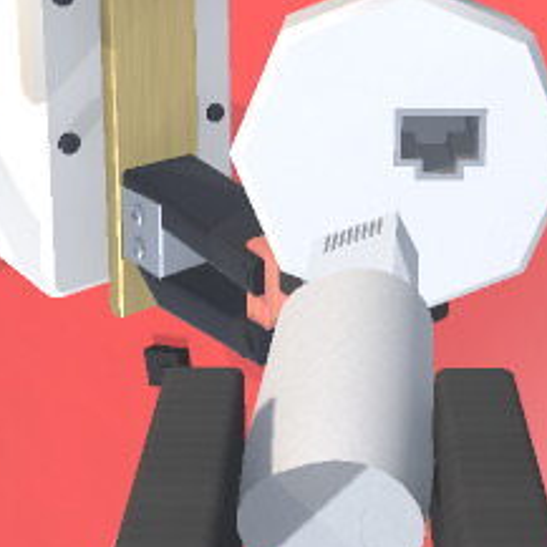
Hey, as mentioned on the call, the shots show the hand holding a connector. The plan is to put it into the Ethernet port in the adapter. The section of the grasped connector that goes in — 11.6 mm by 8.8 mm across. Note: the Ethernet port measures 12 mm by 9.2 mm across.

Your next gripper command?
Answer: Tilt the connector's back end 8° right and 9° towards the camera, pivoting on its tip. Twist it 25° clockwise, as seen from its back end. Move the connector 13.1 mm right and 3.2 mm towards the camera. Then slide it straight in.
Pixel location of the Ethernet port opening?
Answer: (440, 137)
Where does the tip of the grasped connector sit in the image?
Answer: (365, 246)
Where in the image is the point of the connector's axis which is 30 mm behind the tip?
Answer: (341, 432)
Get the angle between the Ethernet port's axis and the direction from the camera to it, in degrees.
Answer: 18°
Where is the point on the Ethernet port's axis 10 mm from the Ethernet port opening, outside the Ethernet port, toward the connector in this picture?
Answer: (447, 158)
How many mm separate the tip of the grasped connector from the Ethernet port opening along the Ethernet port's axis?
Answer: 26.9 mm
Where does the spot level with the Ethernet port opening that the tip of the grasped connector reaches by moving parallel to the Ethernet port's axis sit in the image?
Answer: (361, 174)
